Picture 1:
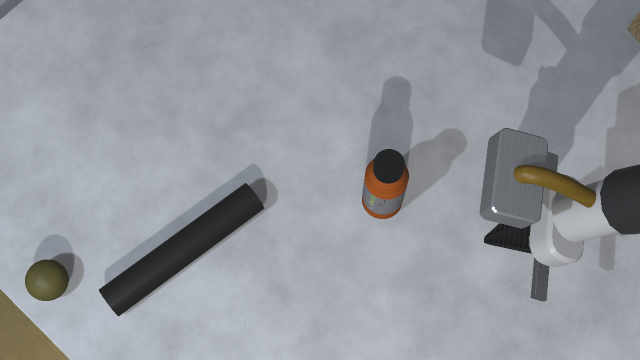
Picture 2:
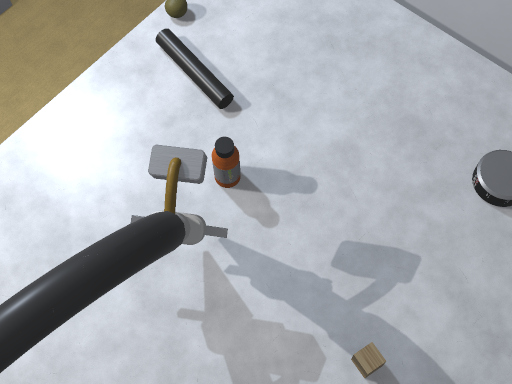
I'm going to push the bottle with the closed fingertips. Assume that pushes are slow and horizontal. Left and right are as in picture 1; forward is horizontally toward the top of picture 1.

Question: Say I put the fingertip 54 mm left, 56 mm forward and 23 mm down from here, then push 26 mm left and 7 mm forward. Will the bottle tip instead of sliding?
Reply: No
